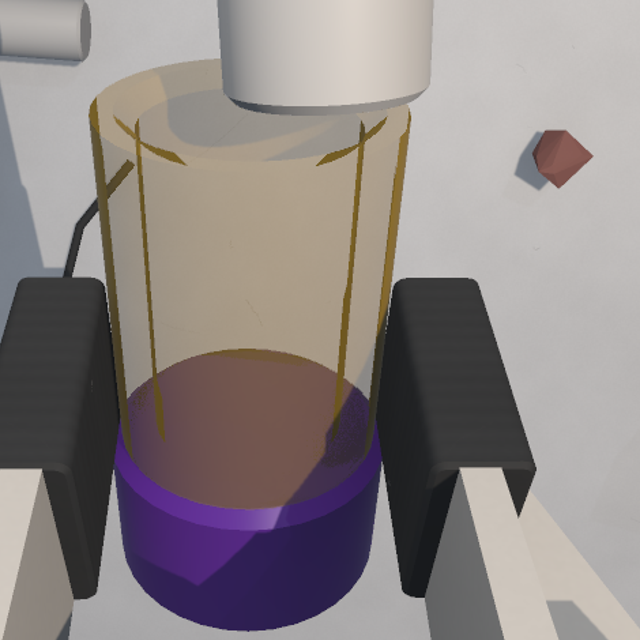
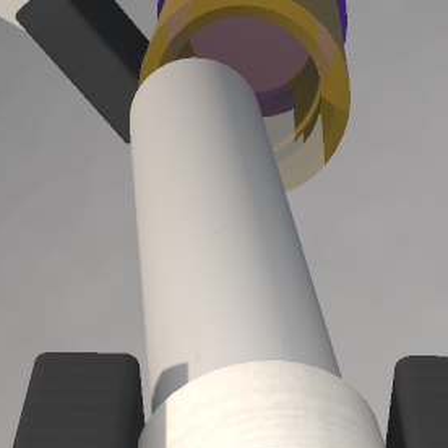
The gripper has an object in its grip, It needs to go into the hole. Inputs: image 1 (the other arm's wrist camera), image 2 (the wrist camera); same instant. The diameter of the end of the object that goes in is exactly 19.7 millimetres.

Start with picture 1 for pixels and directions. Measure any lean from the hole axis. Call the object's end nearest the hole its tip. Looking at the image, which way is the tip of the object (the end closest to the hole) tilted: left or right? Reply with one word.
right
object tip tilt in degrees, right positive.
4
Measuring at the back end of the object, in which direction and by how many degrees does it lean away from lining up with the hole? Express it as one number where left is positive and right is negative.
+4°
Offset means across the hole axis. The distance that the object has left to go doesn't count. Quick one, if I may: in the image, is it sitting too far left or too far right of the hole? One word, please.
right
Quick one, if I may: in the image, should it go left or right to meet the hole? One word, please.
left
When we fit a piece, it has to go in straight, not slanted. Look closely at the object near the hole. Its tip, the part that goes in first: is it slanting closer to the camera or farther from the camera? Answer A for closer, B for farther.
A
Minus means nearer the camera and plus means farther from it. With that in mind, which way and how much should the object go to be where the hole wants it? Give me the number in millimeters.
+2.7 mm
